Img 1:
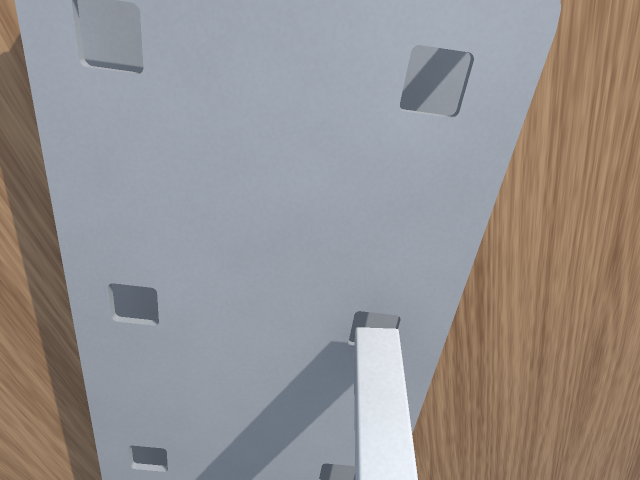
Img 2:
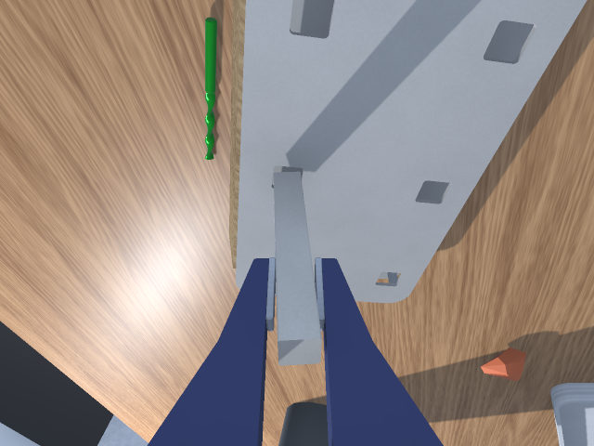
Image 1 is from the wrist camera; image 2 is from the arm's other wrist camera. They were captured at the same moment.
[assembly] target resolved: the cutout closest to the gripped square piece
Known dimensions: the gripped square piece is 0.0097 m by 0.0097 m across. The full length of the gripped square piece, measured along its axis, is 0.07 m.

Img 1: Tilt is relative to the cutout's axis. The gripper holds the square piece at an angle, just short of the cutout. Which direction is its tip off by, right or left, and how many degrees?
Right, 4 degrees

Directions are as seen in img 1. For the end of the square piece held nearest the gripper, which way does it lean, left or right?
left

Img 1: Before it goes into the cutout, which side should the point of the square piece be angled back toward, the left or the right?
It should be angled back toward the left.

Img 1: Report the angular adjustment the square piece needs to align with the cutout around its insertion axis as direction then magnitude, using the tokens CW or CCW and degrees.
CW 8

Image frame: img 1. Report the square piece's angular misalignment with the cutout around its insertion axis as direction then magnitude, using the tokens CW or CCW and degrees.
CCW 8

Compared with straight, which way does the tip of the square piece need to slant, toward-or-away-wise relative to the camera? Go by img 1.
Away from the camera

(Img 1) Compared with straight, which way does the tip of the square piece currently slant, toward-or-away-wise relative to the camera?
Toward the camera

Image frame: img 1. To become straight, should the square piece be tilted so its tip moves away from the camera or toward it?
It should be tilted so its tip moves away from the camera.
